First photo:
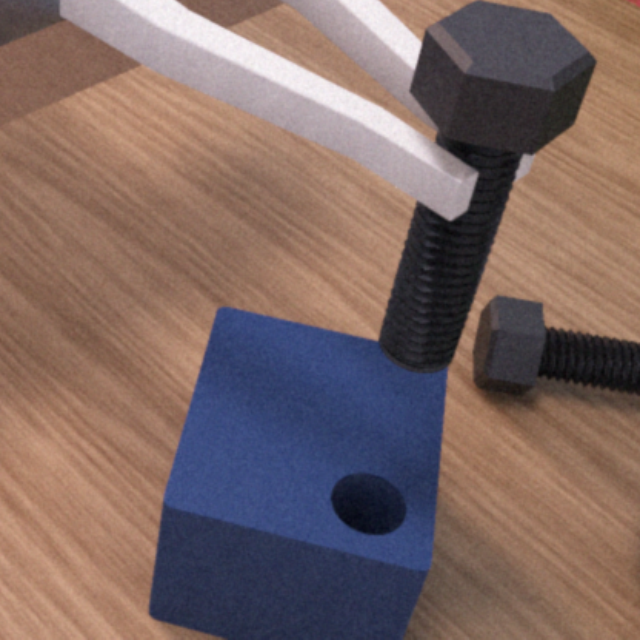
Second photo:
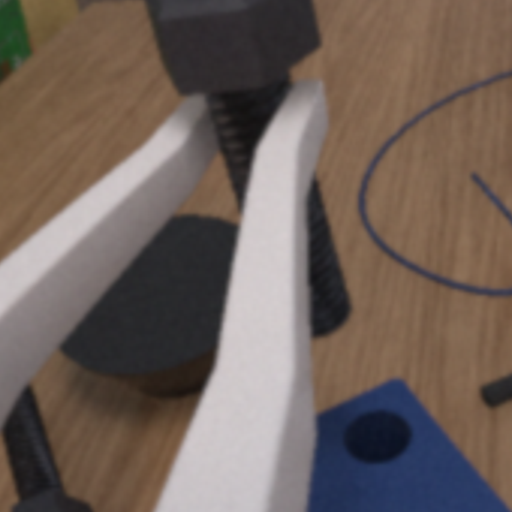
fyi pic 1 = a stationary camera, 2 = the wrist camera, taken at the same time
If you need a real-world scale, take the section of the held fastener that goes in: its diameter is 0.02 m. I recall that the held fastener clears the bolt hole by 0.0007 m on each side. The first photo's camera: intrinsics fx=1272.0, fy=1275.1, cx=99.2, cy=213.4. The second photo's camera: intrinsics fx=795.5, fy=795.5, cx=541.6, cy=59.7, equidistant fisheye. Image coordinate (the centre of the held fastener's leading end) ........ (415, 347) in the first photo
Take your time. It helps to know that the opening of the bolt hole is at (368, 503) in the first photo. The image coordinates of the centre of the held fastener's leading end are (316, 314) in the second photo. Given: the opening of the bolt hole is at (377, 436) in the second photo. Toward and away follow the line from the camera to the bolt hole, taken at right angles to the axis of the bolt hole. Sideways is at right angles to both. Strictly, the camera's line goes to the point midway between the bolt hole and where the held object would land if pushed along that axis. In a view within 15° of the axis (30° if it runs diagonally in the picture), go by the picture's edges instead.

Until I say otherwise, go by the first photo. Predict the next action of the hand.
Swing the held fastener's tail end 2° to the near side, pivoting on its tip. Shift the held fastener 7.1 mm to the near side. Then slide it straight in.
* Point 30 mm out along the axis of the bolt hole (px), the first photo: (389, 435)
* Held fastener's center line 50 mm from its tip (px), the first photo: (463, 194)
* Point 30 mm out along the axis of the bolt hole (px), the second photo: (359, 373)
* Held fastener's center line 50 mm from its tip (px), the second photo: (266, 153)
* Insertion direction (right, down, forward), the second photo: [0.03, 0.90, 0.44]
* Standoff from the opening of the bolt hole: 56.9 mm
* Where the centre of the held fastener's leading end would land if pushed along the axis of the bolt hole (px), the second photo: (356, 444)
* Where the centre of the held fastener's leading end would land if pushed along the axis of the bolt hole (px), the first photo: (373, 484)
